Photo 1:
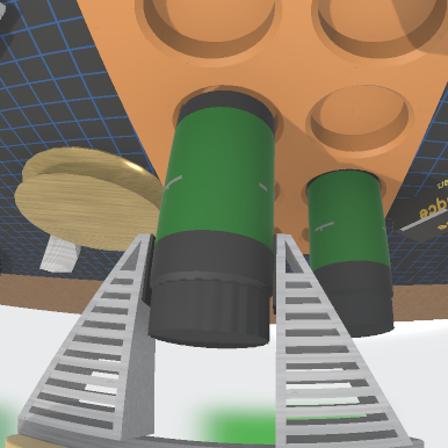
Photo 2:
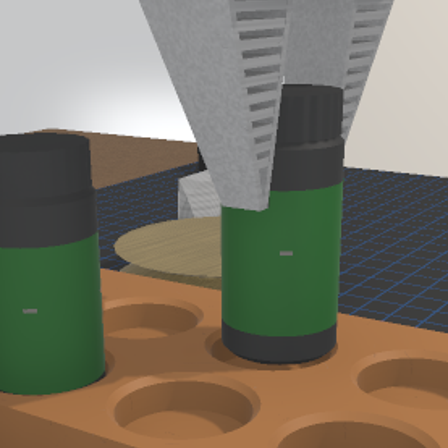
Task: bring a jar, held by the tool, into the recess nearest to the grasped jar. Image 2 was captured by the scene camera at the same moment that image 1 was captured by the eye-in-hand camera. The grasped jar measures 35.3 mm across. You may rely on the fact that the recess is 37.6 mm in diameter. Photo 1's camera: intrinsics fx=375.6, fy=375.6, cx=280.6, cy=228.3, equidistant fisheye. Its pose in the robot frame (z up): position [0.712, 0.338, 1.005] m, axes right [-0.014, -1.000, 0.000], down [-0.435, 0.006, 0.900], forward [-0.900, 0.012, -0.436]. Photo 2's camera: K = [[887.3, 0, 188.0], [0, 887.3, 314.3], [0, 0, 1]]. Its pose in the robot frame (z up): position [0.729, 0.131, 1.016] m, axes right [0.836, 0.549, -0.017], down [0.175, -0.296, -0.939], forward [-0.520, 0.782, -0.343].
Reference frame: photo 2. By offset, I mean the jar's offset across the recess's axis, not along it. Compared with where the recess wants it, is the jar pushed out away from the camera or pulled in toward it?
Pulled in
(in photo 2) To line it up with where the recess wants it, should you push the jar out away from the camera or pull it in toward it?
Push out
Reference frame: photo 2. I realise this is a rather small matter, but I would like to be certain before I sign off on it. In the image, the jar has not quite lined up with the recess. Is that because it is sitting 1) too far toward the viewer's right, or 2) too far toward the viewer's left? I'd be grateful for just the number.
1
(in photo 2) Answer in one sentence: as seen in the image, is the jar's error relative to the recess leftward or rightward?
Its error is rightward.
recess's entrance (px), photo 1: (227, 125)
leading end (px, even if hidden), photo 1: (226, 121)
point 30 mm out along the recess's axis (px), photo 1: (220, 195)
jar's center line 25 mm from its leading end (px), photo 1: (220, 178)
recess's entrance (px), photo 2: (270, 343)
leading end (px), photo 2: (278, 345)
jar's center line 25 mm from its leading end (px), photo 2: (280, 268)
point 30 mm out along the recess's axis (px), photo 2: (272, 251)
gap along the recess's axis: 0.1 mm
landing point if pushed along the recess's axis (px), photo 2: (278, 345)
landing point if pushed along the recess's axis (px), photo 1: (226, 121)
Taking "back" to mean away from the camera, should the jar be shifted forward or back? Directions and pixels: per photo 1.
back
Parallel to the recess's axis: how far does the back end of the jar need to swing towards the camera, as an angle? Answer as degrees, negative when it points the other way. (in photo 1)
0
